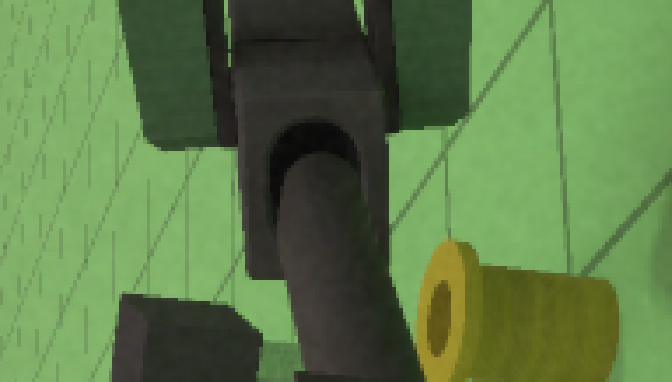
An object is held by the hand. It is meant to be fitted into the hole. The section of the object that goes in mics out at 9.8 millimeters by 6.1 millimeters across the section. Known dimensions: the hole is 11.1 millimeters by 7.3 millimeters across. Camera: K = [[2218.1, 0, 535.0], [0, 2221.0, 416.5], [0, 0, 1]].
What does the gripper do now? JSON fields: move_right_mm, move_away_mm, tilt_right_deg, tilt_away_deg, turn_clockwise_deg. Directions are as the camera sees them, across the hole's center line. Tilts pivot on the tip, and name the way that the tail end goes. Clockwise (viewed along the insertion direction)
{"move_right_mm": 0.2, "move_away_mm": -0.3, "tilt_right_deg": -2, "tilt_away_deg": -2, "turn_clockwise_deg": -10}

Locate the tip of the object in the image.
(317, 211)

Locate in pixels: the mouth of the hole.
(315, 188)

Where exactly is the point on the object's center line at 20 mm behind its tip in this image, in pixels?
(342, 302)

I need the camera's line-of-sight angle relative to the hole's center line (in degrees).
17

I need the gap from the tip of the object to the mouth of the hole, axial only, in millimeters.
5

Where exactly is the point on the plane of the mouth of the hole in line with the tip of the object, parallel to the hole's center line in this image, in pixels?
(313, 192)

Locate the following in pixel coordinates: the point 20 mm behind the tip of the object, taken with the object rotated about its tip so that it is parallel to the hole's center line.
(333, 296)
